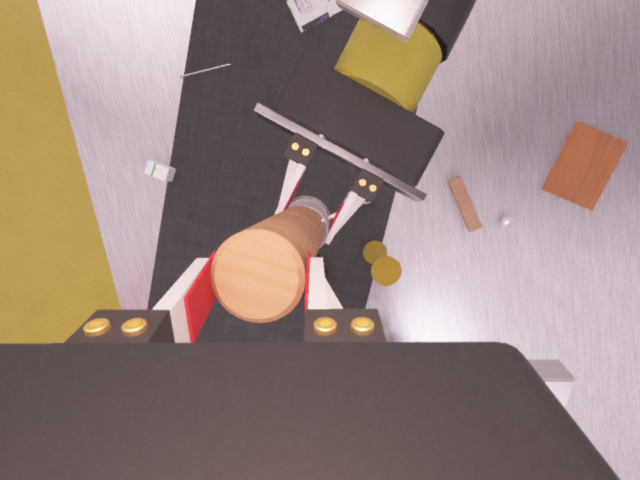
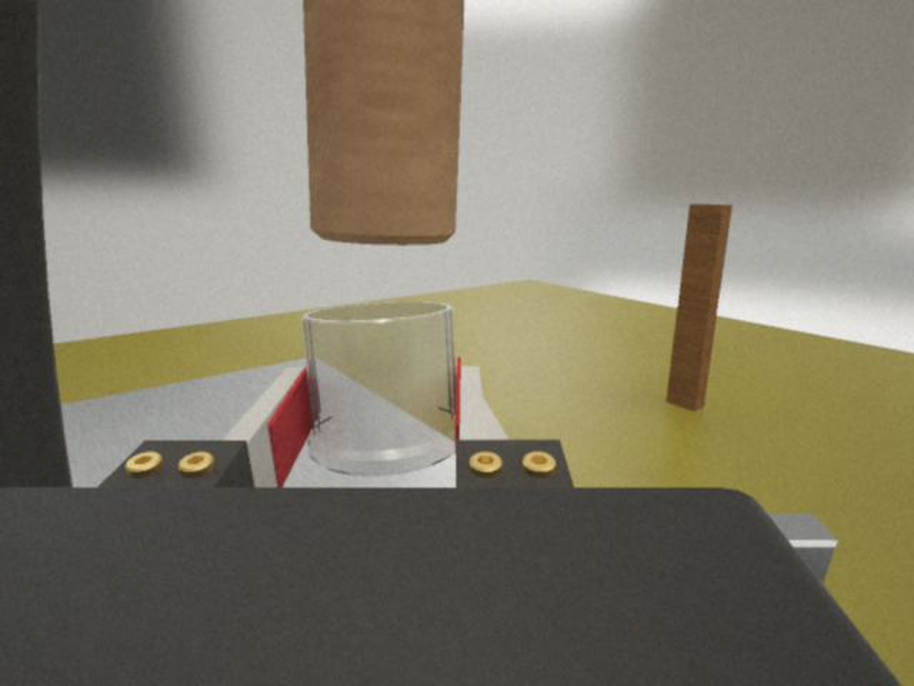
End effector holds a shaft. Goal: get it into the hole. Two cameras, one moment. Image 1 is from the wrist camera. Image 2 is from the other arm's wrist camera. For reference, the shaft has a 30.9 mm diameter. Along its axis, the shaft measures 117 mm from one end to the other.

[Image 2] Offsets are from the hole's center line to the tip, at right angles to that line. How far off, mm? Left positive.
-2.3 mm

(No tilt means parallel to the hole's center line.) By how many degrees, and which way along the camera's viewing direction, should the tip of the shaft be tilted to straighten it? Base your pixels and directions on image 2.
6° toward the camera

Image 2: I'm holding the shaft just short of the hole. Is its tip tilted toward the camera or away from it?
Away from the camera.

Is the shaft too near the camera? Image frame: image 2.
Yes
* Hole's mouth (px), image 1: (303, 230)
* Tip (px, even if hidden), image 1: (299, 230)
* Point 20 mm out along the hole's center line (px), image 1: (300, 238)
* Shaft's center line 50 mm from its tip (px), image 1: (287, 243)
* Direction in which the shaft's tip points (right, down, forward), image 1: [0.06, -0.16, 0.99]
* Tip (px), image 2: (384, 239)
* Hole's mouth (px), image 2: (378, 310)
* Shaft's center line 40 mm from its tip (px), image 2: (385, 32)
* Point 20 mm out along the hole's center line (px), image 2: (372, 220)
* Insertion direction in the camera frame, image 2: [0.04, 0.98, 0.18]
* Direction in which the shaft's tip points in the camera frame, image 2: [-0.04, 0.96, 0.27]
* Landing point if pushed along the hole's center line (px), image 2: (389, 311)
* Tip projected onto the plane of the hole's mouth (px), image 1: (301, 224)
